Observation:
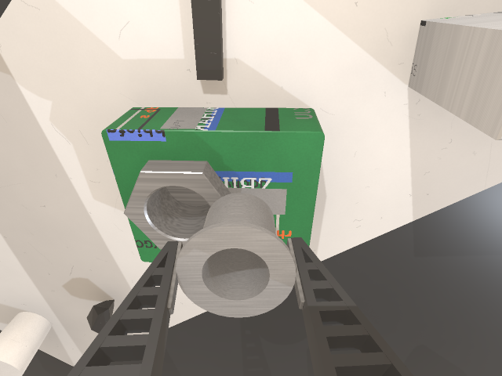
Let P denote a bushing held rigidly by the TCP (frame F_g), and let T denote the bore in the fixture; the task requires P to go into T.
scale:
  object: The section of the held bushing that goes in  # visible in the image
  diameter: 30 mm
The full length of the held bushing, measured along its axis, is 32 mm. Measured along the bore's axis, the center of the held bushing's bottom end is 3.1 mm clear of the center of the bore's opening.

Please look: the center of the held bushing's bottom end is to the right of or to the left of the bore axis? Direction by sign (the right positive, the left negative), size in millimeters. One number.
27.2

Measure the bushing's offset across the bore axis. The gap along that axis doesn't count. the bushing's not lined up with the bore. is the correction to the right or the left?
to the left

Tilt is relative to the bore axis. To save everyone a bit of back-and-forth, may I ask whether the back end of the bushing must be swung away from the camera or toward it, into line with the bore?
Away
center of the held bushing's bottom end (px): (240, 223)
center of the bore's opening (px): (179, 215)
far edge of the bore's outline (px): (174, 238)
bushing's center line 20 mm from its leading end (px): (237, 252)
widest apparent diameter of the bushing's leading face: 68 px
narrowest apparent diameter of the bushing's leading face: 57 px
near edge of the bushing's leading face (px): (250, 194)
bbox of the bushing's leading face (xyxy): [206, 193, 274, 250]
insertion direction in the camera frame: [0.07, -0.54, 0.84]
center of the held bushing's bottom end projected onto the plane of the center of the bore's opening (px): (240, 218)
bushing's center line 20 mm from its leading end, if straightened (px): (235, 257)
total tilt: 8°
